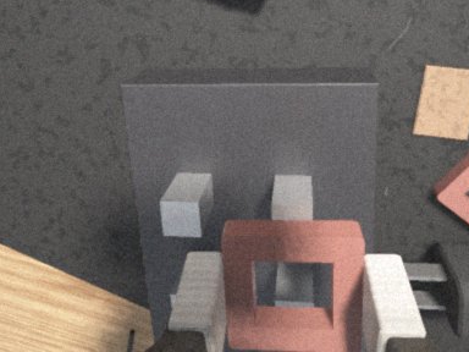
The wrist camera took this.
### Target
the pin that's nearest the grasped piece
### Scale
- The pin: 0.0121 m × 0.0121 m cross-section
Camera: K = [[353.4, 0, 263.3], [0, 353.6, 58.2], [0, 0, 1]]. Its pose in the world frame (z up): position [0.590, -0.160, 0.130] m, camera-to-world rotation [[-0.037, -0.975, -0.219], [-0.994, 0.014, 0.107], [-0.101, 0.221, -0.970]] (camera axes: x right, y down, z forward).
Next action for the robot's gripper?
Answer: Tilt the grasped piece's back end 2° left, pivoting on its leading end. Then push it straight on.

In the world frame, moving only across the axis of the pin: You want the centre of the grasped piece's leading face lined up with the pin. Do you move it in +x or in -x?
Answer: +x

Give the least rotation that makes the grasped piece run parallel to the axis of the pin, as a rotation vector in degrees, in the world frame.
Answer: [-2, 0, 0]

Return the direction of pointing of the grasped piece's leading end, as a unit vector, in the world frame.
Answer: [0.00, 0.04, -1.00]

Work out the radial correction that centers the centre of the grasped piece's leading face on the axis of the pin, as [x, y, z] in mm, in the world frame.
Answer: [1.0, 0.4, 0.0]

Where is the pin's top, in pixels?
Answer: x=292, y=223

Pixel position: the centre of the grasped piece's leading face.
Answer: x=292, y=276

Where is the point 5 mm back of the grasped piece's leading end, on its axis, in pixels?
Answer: x=292, y=293

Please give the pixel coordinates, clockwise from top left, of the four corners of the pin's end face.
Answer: x=271, y=204, x=312, y=206, x=313, y=241, x=272, y=240

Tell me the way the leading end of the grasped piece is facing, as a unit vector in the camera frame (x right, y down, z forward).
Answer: [0.06, -0.22, 0.97]

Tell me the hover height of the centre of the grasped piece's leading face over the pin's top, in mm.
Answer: 18 mm

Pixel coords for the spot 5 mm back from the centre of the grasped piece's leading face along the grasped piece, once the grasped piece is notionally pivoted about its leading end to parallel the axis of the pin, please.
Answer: x=292, y=293

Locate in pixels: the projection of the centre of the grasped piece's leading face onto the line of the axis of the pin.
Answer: x=290, y=272

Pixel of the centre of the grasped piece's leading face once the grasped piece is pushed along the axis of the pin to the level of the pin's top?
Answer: x=293, y=226

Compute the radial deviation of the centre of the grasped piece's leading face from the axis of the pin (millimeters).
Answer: 1 mm
